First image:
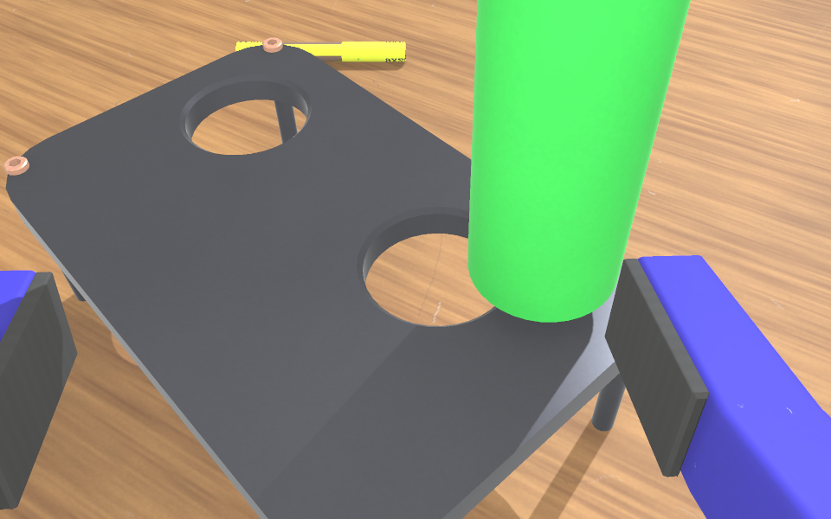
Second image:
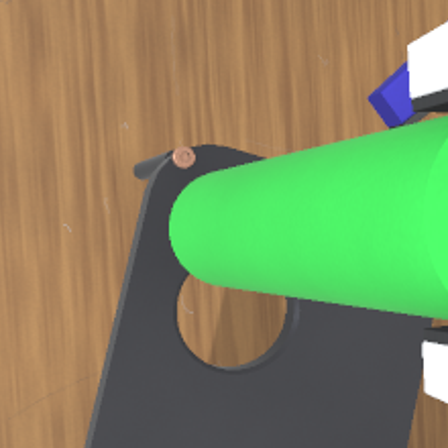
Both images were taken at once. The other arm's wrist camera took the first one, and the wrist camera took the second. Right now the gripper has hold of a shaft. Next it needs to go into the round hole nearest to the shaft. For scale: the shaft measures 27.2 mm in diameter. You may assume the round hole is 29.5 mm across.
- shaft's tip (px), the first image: [542, 263]
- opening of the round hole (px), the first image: [437, 262]
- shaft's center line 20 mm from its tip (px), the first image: [554, 180]
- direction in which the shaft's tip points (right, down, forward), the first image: [0.03, 0.67, 0.74]
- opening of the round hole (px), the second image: [238, 310]
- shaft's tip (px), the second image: [228, 228]
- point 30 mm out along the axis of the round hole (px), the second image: [281, 319]
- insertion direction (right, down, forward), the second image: [-0.51, -0.02, 0.86]
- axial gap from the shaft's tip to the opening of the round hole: 7 mm
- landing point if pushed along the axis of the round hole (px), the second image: [218, 229]
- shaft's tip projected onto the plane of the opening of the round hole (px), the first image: [538, 289]
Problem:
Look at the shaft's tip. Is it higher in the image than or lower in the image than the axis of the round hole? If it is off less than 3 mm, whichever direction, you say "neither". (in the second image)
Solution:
higher
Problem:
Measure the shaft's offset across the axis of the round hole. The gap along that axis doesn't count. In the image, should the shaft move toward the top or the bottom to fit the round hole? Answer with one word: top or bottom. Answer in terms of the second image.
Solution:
bottom
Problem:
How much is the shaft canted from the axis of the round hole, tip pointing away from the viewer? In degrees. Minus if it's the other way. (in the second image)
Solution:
0
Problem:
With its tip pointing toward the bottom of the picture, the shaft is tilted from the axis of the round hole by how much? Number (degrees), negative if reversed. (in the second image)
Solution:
0
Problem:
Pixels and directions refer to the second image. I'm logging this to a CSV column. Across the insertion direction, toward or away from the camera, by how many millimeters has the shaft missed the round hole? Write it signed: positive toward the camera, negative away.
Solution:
7
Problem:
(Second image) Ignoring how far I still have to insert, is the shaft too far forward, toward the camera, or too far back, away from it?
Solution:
It's too far forward.
